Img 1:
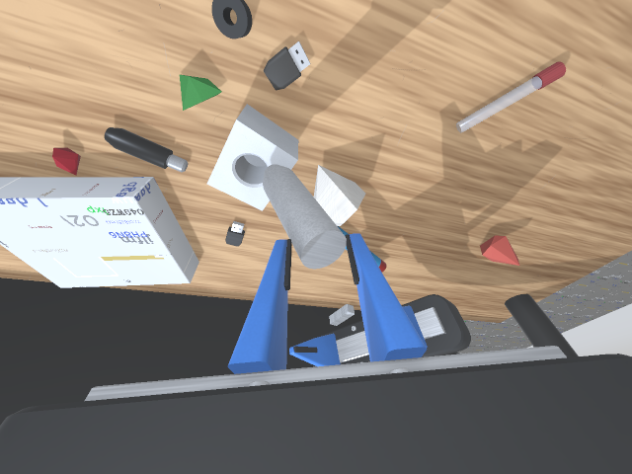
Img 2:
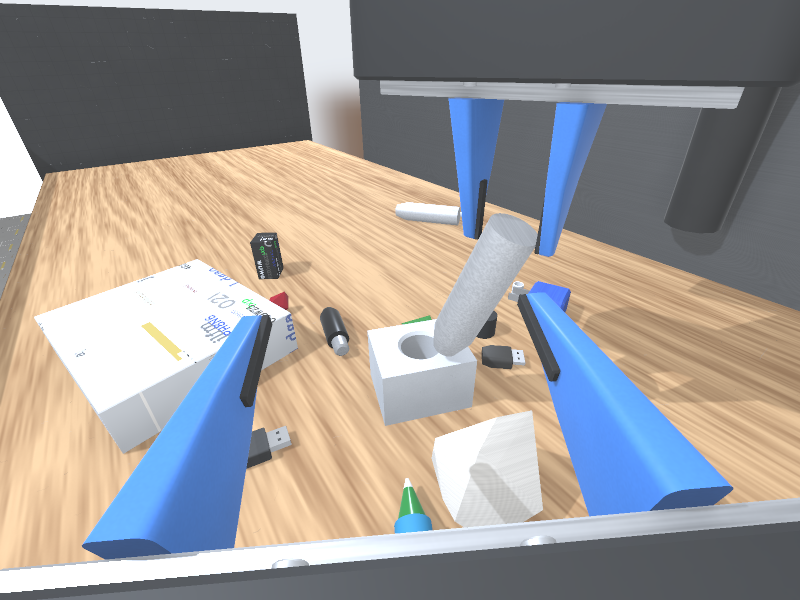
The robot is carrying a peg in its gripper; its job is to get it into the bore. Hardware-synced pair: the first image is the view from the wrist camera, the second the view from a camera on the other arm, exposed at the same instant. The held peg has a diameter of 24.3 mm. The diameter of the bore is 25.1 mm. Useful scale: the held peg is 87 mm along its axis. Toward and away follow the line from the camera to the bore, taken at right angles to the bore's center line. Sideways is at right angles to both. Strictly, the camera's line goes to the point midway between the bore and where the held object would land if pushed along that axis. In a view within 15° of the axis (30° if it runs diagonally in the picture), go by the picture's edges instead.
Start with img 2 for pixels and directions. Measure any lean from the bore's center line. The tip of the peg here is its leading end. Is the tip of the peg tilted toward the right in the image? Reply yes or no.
no
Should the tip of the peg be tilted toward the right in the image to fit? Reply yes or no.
yes
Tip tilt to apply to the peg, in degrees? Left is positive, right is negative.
-18°
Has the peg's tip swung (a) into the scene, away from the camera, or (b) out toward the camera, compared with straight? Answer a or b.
a
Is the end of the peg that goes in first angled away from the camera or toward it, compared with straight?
away
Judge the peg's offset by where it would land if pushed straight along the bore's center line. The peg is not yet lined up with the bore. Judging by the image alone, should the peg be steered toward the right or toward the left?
Toward the left
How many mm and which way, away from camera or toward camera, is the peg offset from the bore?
9 mm toward the camera.
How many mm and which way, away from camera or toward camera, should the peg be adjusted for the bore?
9 mm away from the camera.
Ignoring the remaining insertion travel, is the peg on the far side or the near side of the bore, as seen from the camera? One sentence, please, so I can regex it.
It is on the near side.
